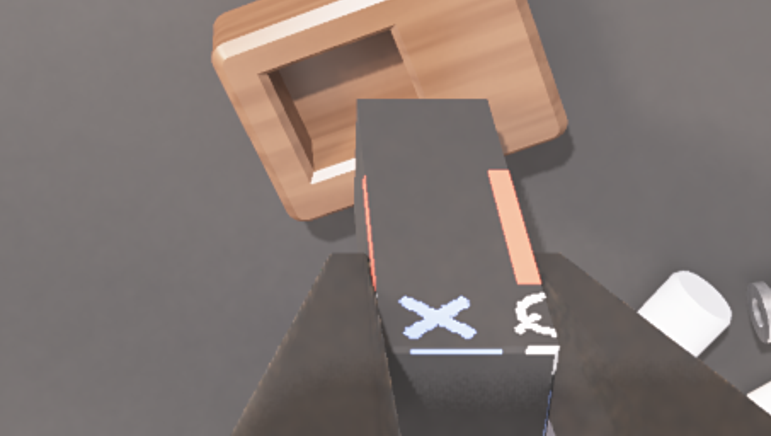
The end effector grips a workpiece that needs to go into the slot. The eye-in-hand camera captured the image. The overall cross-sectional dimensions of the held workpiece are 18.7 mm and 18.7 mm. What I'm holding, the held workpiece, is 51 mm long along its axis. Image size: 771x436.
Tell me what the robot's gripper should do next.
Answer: Roll the workpiece 22° counterclockwise, as seen from its tail end. Shift the workpiece 8.7 mm left and 2.9 mm towards the camera. Then slide it straight in.
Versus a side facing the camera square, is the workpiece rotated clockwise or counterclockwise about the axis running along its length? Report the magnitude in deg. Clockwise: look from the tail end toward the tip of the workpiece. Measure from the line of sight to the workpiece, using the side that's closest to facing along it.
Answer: clockwise, 11°
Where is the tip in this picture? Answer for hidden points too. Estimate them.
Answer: [418, 151]
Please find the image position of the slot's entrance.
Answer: [351, 107]
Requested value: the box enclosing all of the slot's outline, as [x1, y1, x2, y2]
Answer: [267, 32, 433, 176]
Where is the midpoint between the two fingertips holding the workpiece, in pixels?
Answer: [443, 290]
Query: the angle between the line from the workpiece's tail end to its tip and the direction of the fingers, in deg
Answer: 14°
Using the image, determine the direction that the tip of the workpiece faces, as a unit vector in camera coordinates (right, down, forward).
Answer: [0.01, -0.48, 0.88]
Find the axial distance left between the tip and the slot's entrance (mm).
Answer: 10.4 mm
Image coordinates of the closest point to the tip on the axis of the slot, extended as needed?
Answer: [357, 145]
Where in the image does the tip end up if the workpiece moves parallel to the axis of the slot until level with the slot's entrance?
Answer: [409, 112]
